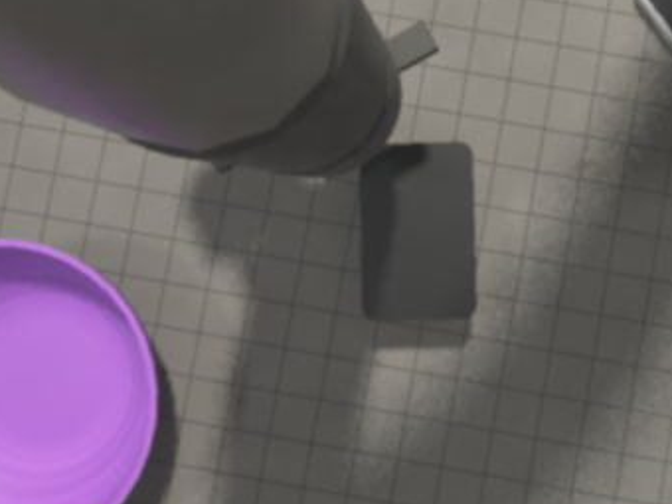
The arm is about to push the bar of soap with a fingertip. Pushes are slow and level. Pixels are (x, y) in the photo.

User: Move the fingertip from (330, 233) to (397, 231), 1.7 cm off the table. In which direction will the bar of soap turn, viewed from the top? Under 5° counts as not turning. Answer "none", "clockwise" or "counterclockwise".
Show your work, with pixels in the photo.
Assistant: In the photo, it goes mostly right.
The center of mass is at (419, 229).
The push's line passes through the center of mass.
Pushing right, through the center of mass, slides it with almost no turn.
Answer: none
